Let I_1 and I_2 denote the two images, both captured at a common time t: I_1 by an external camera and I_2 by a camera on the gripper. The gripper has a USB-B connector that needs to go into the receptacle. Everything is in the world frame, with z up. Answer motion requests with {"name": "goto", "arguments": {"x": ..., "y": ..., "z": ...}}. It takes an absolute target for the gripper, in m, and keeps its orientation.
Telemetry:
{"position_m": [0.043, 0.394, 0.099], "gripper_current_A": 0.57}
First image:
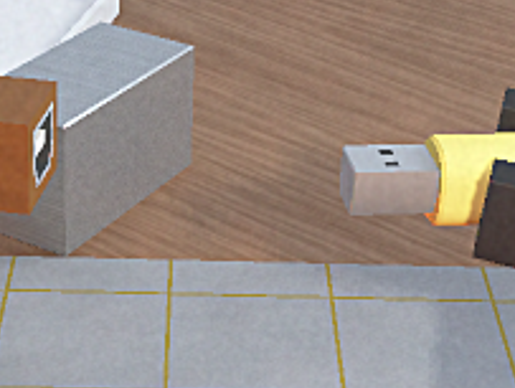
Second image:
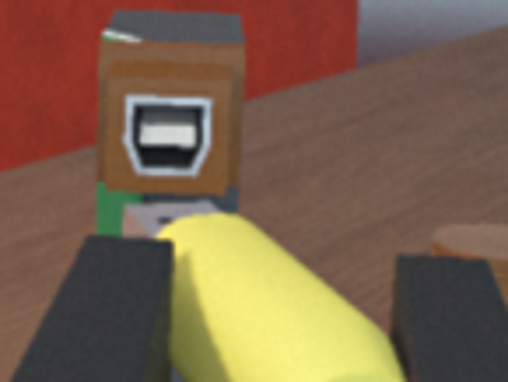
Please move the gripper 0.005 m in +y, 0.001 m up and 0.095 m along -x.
{"name": "goto", "arguments": {"x": -0.052, "y": 0.399, "z": 0.100}}
